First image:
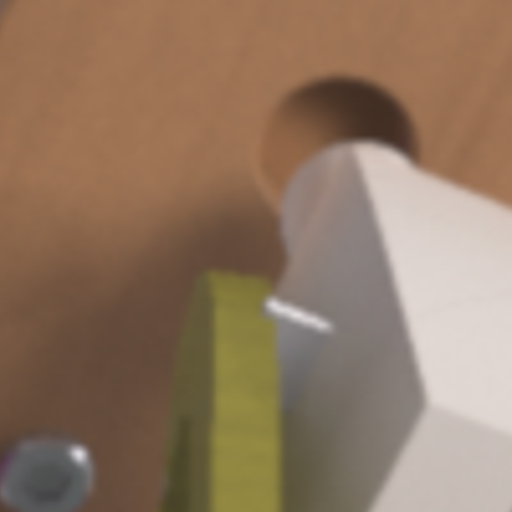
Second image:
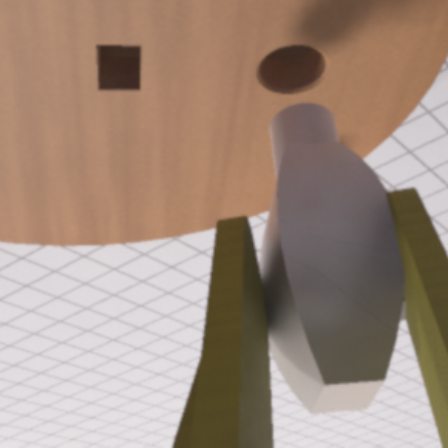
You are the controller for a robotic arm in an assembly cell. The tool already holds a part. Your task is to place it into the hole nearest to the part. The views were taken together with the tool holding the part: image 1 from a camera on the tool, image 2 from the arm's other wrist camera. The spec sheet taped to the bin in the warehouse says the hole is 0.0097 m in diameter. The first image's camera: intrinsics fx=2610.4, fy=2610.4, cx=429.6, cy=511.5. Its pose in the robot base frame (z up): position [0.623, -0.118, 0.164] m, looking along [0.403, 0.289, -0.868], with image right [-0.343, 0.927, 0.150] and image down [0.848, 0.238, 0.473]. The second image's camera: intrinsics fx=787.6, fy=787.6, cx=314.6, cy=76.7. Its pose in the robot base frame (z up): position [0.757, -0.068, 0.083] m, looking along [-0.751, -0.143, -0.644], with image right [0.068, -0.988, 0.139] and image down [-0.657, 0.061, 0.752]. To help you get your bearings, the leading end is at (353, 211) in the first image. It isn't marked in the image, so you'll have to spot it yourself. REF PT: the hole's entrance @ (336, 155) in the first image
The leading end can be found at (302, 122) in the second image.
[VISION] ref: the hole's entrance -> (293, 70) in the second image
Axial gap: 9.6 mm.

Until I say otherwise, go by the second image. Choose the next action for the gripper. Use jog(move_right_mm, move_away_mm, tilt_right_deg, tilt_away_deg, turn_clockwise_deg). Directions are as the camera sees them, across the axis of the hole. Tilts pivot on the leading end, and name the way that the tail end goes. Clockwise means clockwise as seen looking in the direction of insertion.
jog(-0.1, 0.0, 0, 0, 0)
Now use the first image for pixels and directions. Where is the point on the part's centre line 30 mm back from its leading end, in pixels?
(428, 433)
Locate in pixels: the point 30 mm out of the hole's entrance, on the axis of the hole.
(402, 354)
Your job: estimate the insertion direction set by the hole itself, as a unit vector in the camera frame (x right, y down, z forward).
[-0.15, -0.47, 0.87]
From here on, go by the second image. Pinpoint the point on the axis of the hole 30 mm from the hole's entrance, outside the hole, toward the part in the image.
(323, 257)
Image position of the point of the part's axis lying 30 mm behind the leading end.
(336, 335)
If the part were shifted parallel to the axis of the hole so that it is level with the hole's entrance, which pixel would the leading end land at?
(293, 70)
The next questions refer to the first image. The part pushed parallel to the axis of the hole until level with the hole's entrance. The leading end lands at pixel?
(335, 155)
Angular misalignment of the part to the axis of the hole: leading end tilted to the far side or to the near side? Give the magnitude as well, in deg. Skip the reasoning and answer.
0°
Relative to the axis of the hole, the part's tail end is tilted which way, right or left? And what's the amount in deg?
0°
